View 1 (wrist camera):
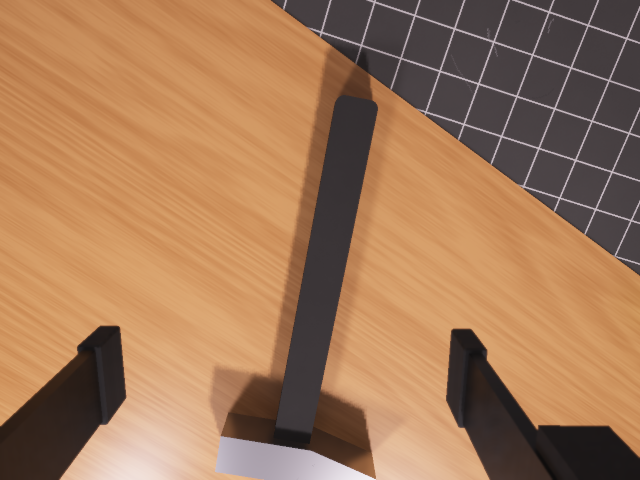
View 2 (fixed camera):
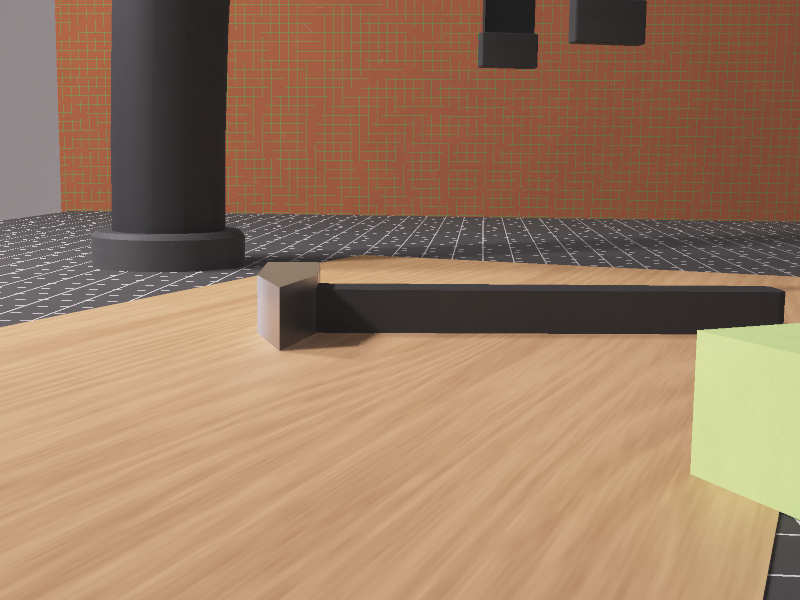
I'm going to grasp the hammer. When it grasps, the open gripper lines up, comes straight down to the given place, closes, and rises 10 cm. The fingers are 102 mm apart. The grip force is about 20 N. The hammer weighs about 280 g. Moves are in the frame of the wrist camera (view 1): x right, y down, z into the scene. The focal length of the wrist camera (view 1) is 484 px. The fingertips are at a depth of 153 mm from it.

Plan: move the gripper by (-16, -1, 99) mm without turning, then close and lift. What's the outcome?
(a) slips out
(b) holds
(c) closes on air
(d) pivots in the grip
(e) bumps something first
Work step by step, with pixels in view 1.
Open fingertips: (169, 312) and (366, 314)
Their height above the table: 7 mm
Way in: clear.
The fingers overlap it by 9 mm from their tips.
Width at the pads: 22 mm
Once gripped, the pads press on it head-on.
Weight: about 280 g
Center of mass: (287, 431), 69 mm horizontally from the middle of where it's gripped
The pads can hold that.
Answer: b

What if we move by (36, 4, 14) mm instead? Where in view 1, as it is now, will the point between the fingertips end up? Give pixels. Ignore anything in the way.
(394, 366)

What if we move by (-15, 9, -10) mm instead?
(233, 404)

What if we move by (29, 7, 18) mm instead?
(371, 369)

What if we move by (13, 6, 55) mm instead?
(325, 346)

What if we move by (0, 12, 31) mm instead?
(291, 374)

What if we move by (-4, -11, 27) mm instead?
(280, 315)

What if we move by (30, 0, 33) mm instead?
(369, 341)

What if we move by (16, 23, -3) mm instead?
(336, 443)
